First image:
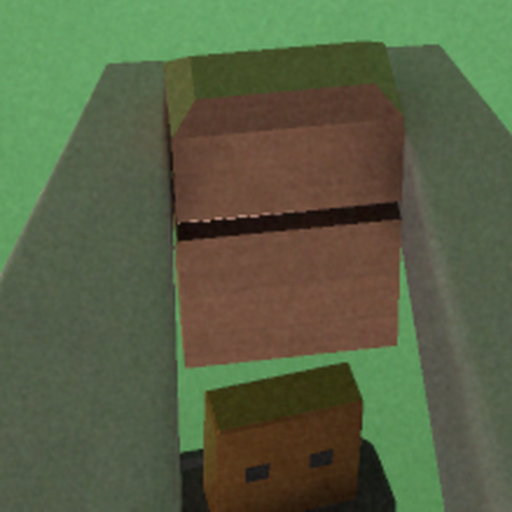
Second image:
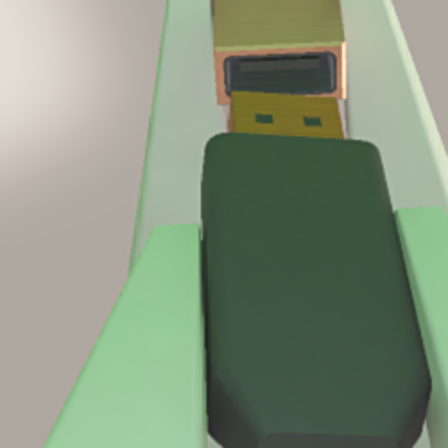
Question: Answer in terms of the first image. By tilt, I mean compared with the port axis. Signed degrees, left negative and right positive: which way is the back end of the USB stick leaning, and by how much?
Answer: -2.2°

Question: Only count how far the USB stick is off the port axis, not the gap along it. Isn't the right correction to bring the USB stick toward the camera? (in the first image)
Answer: Yes

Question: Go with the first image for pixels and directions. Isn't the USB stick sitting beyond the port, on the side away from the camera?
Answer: Yes
